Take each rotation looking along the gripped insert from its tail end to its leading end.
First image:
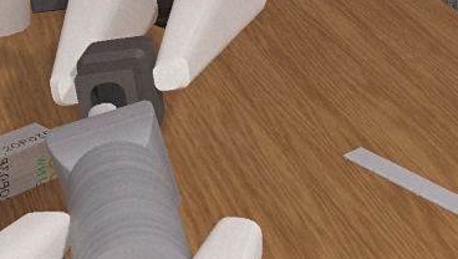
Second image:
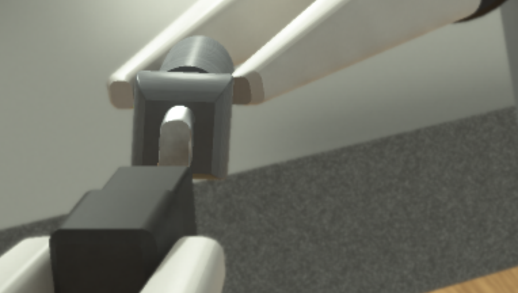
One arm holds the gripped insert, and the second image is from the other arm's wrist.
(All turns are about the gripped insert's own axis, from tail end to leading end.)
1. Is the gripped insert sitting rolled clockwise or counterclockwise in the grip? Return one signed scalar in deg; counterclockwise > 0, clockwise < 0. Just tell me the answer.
10.8
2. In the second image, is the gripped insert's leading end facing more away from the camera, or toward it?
Toward
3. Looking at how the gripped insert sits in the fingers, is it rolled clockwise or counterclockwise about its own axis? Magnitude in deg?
Counterclockwise, 10.8°
